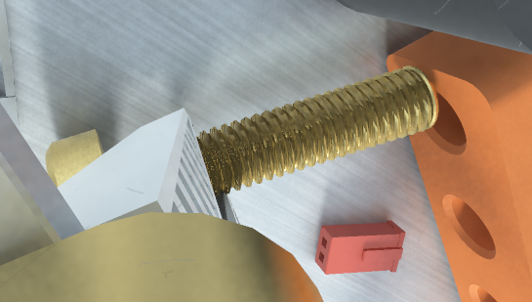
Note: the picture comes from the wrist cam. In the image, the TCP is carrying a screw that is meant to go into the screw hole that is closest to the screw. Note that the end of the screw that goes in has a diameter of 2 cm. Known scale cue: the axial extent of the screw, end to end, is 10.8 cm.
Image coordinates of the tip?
[419, 97]
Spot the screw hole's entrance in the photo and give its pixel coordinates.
[437, 119]
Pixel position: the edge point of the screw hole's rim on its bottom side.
[456, 148]
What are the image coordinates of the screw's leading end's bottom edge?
[431, 125]
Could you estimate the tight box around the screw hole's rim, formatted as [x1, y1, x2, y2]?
[415, 90, 461, 149]
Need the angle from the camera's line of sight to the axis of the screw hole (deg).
66°
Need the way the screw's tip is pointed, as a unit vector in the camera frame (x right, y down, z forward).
[0.95, -0.30, 0.10]
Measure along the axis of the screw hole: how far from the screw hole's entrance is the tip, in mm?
3.1 mm
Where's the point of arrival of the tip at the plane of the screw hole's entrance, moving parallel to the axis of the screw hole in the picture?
[428, 92]
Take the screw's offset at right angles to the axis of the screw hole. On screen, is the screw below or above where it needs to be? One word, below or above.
above
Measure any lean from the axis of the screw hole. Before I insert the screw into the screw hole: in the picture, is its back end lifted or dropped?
Lifted
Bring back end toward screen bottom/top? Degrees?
Toward screen bottom, 10°
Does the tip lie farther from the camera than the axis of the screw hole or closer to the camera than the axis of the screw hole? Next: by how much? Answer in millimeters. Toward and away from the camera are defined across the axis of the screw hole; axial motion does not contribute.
Closer, 5.0 mm
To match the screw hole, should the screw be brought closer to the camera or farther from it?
Farther
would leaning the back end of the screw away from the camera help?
yes
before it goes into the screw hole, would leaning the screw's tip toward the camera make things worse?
no
